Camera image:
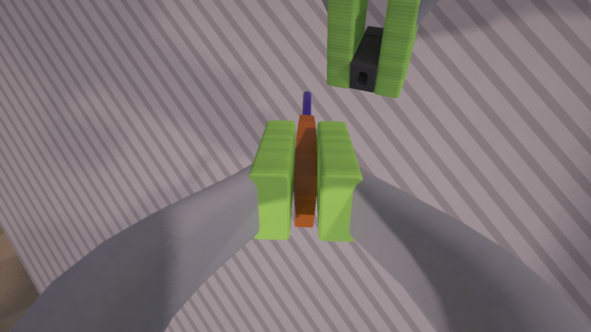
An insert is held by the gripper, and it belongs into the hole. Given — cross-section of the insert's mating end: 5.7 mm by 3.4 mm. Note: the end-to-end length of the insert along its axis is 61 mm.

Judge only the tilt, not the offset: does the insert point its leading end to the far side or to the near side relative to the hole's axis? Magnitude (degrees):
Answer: far side, 18°
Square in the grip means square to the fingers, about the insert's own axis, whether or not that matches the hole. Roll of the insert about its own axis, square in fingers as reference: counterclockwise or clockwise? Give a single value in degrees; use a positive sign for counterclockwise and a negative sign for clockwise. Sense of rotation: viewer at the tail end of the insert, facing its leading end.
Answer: -3
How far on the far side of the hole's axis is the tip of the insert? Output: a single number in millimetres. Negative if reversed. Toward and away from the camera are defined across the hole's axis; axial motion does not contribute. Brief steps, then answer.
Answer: Leading end at (306,97), hole at (362,79)
Gap along the axis ≈ 4.2 mm
Pushed straight in, it lands at (310,90)
Its miss has a component of 32.2 px to the far side
Scale that way ≈ 1.86 px/mm
Offset = 32.2 / 1.86 = 17.3 mm
So: 17.3
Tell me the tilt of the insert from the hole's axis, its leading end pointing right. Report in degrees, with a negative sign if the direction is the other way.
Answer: -16
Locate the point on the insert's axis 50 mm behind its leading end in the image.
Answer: (305,190)
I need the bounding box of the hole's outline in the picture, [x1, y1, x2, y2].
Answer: [356, 72, 367, 85]
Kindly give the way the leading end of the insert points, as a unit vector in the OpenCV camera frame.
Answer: [0.03, -0.70, 0.71]
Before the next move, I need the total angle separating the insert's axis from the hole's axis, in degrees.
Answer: 24°
